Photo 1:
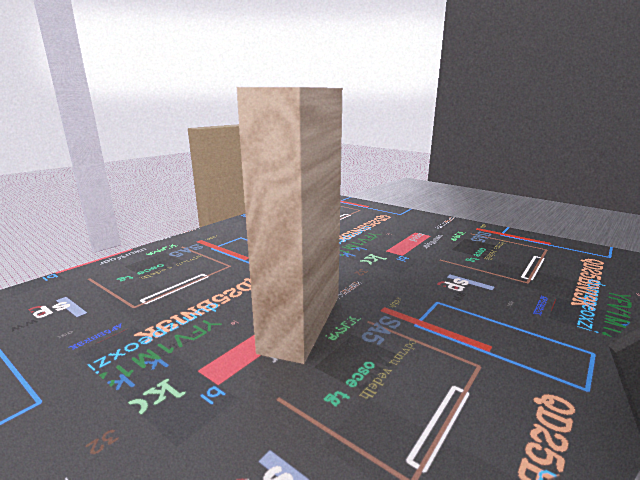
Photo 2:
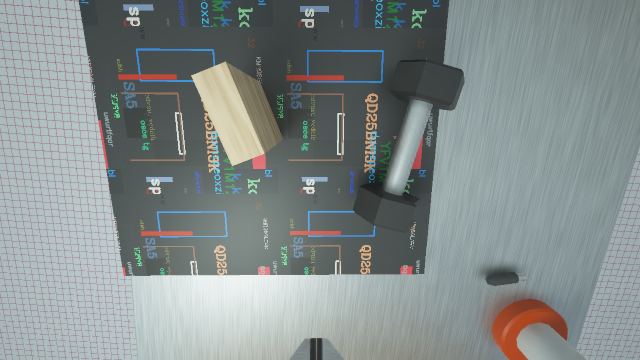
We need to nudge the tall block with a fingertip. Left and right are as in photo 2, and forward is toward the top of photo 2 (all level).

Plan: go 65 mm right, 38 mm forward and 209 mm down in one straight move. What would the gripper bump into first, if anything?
Nothing
